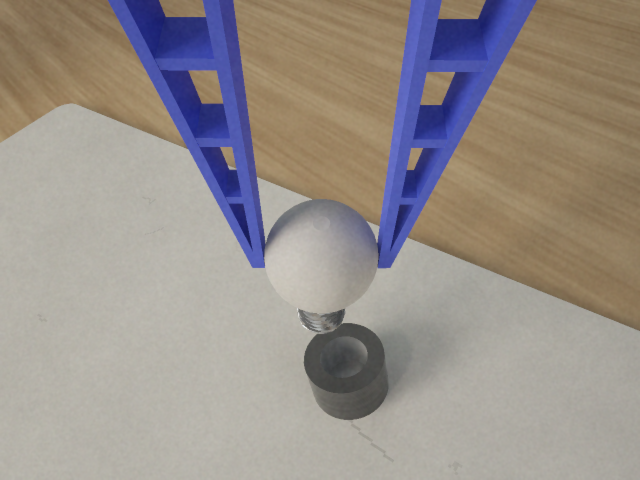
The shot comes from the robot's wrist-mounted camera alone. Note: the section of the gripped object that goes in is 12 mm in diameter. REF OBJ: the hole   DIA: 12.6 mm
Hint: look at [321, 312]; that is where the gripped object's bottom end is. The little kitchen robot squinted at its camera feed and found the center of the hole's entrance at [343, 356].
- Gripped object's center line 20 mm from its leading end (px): [321, 271]
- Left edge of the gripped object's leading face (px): [298, 317]
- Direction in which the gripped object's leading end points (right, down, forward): [-0.01, 0.55, 0.83]
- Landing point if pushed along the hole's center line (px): [330, 348]
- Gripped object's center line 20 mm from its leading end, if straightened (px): [306, 258]
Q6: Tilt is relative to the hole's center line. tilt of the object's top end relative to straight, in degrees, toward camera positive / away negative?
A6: +12°
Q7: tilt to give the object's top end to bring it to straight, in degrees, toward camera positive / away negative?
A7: -12°
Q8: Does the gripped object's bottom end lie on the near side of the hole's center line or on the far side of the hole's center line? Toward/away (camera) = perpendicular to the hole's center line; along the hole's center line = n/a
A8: Far side
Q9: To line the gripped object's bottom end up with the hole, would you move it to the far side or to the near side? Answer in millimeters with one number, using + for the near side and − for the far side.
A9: 3
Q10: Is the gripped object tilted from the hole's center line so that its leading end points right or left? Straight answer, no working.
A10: Left
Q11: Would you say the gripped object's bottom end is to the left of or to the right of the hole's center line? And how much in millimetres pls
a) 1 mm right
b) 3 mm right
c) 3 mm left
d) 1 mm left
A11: c
